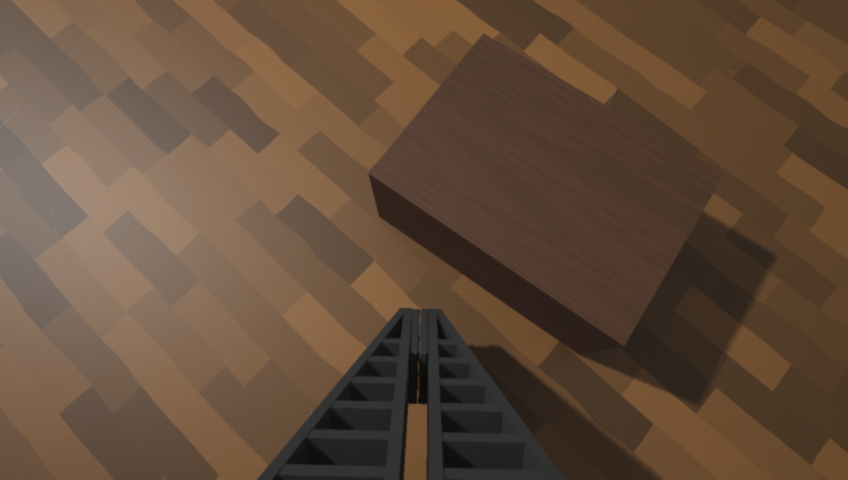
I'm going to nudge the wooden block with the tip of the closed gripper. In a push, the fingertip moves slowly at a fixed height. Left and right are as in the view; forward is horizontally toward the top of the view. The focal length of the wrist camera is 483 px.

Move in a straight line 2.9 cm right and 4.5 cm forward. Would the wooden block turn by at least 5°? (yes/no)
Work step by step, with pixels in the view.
The push goes from [419, 331] to [515, 183].
In the view, it goes mostly up.
The center of mass is at [532, 197].
The push's line passes left of the center of mass.
Pushing up, left of the center of mass, turns it clockwise.
Answer: yes

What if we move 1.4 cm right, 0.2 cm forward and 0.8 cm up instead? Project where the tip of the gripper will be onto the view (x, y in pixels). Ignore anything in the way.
[474, 321]

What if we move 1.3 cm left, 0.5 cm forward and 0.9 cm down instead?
[376, 319]

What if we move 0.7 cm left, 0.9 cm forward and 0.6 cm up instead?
[394, 296]
